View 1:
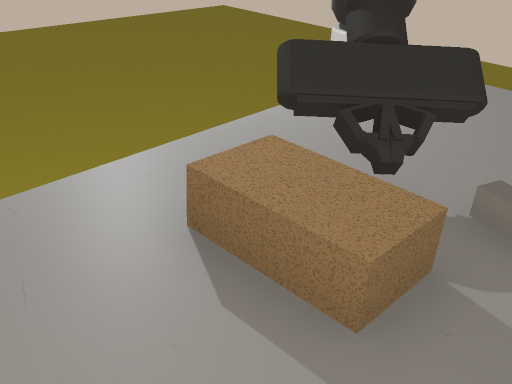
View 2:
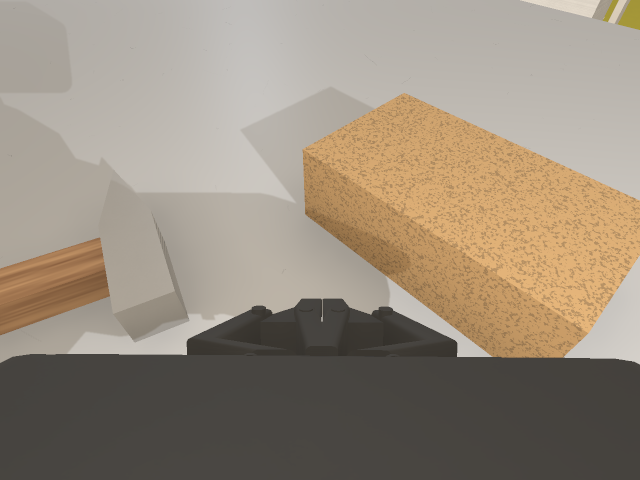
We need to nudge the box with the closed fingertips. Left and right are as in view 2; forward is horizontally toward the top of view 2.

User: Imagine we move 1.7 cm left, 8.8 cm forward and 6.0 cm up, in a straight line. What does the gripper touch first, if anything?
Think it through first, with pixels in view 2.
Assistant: Path of the gripper's tip: [321, 324] to [279, 58]
Height above the table: 2.7 cm to 8.7 cm
Nothing is in the way.
Answer: Nothing
